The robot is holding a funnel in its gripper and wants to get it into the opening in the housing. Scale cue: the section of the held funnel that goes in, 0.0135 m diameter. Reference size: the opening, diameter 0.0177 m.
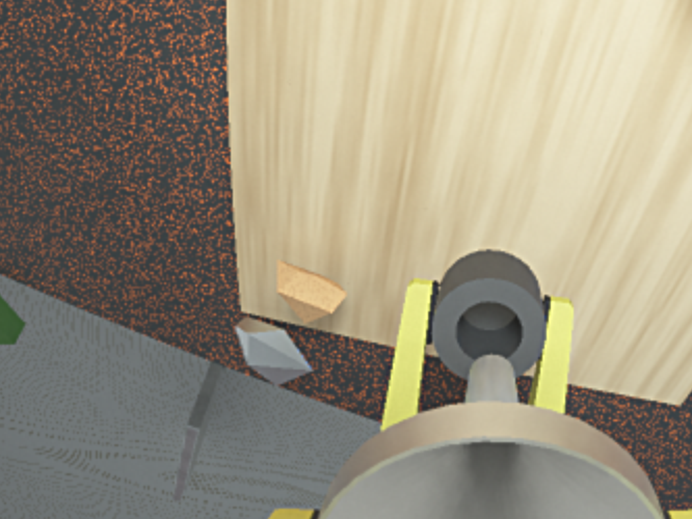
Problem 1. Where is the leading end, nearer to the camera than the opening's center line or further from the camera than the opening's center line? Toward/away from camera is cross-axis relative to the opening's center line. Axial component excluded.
Further
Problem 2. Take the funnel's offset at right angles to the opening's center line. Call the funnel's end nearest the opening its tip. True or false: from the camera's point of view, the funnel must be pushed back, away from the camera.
False
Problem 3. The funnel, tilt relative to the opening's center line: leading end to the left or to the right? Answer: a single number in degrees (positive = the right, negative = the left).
0
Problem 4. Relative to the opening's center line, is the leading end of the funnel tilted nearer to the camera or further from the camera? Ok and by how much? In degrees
0°
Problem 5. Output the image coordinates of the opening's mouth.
(489, 332)
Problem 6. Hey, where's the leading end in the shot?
(491, 374)
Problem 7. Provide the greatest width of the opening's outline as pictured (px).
67 px
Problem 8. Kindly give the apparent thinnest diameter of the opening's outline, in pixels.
61 px
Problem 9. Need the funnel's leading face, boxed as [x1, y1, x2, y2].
[469, 354, 514, 394]
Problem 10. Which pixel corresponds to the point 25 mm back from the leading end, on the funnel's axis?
(491, 426)
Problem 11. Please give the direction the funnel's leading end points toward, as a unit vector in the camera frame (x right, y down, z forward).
[0.02, -0.31, 0.95]
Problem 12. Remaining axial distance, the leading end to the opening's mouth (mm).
19 mm
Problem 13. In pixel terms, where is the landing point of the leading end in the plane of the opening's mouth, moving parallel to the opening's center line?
(491, 342)
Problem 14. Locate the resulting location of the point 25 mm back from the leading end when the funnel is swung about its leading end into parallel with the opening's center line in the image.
(491, 426)
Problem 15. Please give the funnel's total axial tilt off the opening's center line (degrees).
0°
